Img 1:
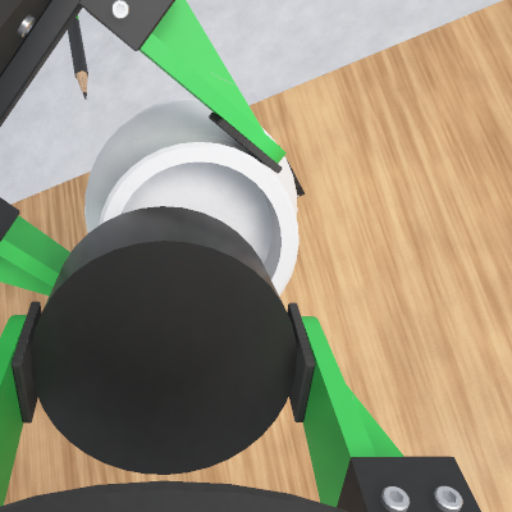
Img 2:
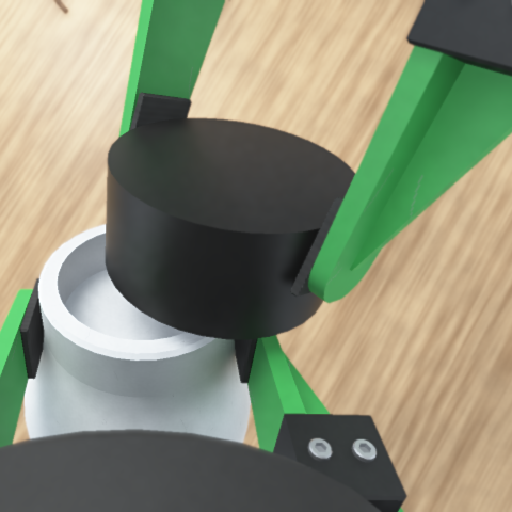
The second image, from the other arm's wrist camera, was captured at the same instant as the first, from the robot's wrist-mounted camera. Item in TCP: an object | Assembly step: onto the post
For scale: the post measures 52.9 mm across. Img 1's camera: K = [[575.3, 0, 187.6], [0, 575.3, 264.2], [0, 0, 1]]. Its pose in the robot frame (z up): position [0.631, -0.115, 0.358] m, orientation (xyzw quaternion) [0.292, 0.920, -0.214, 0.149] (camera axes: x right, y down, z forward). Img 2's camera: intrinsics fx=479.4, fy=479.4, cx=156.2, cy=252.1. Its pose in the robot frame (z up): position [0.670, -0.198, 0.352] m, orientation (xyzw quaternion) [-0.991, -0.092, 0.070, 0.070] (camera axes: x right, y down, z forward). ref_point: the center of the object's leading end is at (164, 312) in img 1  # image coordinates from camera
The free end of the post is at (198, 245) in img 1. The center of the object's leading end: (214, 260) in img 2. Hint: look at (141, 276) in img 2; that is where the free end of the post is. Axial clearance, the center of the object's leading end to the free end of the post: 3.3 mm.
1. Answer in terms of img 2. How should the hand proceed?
Tilt the object's back end 2.1 degrees to the left and 3.3 degrees toward the viewer, pivoting on its leading end. Move the object 18.7 mm to the left and 5.3 mm toward the viewer. Then guide it straight on.
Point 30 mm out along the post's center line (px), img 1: (206, 282)
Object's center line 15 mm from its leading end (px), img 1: (164, 339)
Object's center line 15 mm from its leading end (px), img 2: (223, 211)
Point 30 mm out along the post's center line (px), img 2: (144, 175)
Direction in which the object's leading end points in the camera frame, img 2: [-0.08, 0.81, 0.58]
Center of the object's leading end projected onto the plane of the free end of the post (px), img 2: (213, 269)
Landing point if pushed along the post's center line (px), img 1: (164, 308)
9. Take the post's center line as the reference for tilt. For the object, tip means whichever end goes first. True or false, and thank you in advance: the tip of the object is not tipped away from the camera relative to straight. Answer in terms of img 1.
True
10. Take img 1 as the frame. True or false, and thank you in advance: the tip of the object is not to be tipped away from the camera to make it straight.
False
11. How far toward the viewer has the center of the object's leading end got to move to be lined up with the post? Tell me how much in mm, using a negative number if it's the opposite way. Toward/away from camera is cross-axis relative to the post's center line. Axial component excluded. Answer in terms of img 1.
16.5
